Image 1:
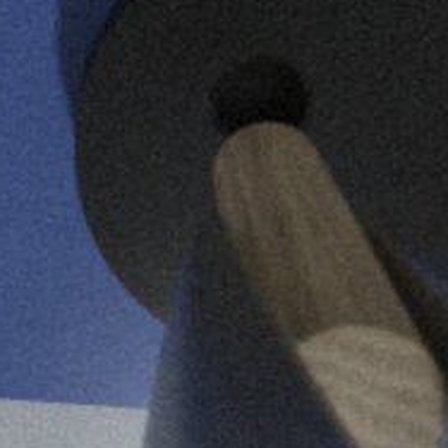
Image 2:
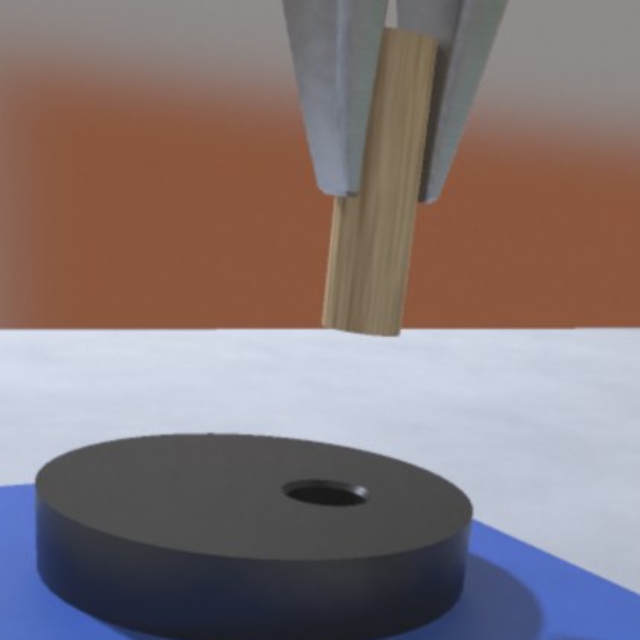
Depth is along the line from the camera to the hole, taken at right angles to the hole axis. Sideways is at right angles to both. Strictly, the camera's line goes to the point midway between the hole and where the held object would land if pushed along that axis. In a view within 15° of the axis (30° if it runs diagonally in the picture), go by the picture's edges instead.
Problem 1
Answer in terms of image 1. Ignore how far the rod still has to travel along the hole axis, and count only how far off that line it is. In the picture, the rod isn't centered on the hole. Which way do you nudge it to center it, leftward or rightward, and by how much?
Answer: Rightward, 4.4 mm

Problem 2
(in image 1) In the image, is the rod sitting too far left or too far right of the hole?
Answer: Left

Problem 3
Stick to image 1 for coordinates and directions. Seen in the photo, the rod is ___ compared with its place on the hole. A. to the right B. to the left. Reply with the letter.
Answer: B

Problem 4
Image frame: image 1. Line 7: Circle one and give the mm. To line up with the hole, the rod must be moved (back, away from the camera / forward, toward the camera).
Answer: Back, away from the camera, 2.6 mm

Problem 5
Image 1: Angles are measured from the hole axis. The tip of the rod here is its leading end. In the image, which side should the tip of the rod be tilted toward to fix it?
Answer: Left

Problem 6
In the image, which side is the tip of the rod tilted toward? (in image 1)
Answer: Right
